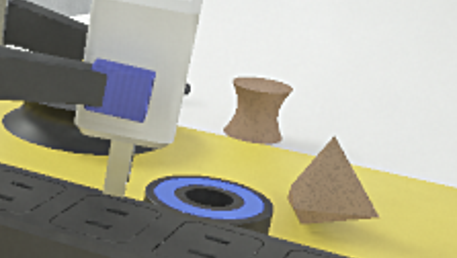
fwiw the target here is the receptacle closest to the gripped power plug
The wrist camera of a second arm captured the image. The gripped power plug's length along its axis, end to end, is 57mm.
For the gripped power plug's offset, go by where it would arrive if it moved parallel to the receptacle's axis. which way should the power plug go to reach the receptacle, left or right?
left

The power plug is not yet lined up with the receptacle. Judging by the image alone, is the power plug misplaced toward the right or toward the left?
Toward the right

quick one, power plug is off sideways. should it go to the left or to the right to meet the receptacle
to the left

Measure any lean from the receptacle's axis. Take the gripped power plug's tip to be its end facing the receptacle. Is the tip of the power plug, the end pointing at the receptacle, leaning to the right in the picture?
No

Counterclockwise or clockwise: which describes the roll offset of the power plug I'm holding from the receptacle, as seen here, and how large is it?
Counterclockwise, 17°.
